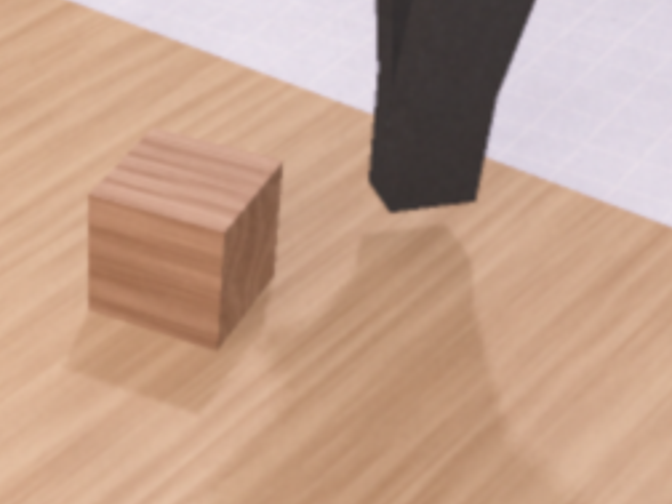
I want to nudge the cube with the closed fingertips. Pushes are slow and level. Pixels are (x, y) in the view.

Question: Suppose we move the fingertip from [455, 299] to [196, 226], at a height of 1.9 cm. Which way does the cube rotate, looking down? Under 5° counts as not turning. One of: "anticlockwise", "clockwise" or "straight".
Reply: straight
